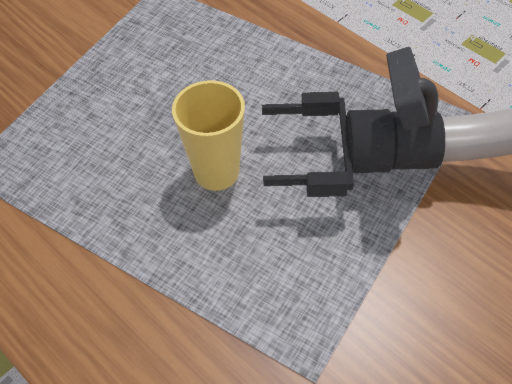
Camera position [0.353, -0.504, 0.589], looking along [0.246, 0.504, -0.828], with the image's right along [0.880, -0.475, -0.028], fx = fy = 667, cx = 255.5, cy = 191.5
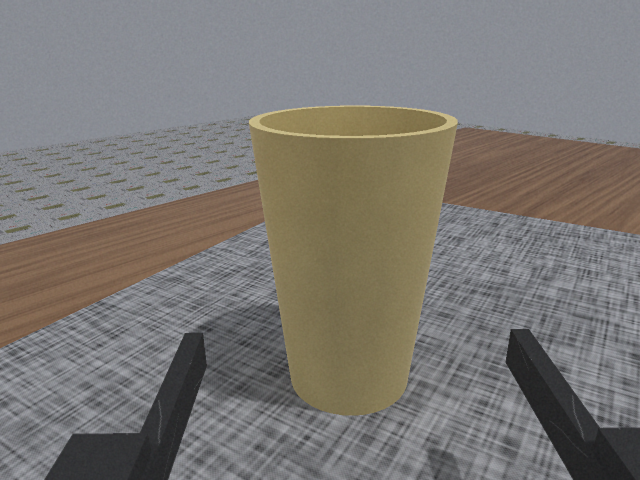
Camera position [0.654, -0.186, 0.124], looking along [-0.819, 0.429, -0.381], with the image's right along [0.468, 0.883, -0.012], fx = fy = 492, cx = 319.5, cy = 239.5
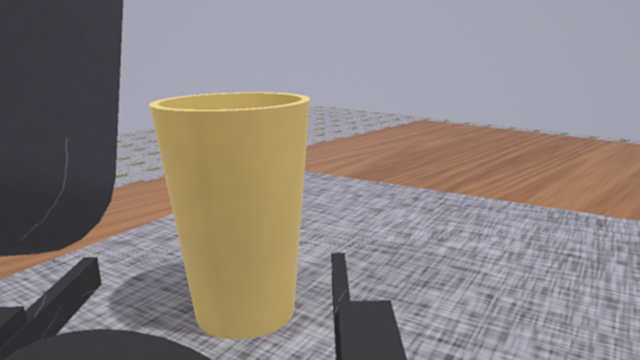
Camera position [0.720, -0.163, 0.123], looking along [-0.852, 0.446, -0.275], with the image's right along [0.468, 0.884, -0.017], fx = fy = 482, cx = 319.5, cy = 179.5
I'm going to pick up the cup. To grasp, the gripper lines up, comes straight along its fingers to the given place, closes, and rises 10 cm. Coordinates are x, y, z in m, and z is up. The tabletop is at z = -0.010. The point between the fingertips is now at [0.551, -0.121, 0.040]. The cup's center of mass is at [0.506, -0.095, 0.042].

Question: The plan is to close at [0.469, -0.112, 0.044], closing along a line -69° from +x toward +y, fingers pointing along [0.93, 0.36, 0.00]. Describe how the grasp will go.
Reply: The fingers miss it, and close on air.
